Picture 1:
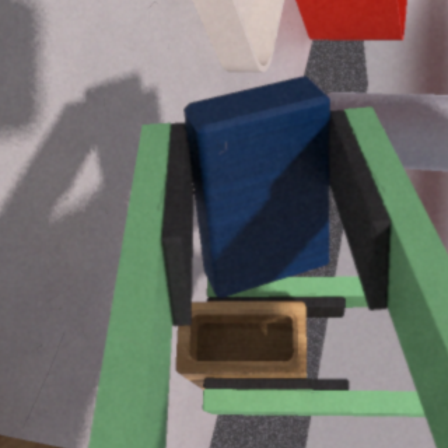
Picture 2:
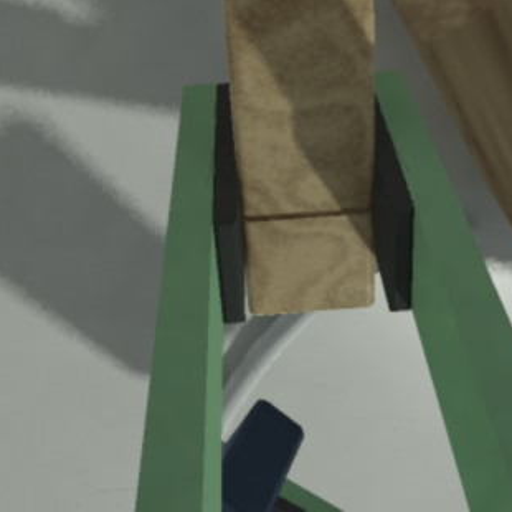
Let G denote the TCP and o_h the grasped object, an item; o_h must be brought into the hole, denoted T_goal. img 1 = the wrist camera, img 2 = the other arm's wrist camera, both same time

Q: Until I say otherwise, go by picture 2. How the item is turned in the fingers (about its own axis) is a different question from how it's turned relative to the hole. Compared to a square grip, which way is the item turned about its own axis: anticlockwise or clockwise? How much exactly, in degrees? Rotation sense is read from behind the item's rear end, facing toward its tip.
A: 17° anticlockwise

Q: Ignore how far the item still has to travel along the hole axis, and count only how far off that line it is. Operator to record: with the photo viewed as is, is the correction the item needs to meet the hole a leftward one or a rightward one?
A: Rightward

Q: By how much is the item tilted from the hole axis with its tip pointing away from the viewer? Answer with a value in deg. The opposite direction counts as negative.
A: 0

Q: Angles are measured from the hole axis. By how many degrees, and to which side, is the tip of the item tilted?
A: 33° to the right

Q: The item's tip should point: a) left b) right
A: a

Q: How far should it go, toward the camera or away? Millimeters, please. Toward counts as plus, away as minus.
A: -6.6 mm

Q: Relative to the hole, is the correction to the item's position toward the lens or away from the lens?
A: Away from the lens

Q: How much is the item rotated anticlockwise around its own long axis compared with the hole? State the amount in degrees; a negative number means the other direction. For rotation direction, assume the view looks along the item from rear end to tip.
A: 24
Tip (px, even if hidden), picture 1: (266,268)
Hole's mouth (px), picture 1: (241,336)
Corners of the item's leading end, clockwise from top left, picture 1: (207,271), (308,240), (325,265), (220,298)
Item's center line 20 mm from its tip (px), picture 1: (260,171)
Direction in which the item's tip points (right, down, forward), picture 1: [0.07, 0.84, 0.54]
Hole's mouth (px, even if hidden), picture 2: (303,244)
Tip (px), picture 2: (263,453)
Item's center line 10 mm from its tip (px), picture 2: (227,500)
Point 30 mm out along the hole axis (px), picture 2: (311,420)
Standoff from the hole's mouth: 28.3 mm
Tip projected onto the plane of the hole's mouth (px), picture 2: (249,281)
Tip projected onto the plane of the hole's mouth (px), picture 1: (273,302)

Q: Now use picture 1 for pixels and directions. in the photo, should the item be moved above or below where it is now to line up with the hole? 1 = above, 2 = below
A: 2
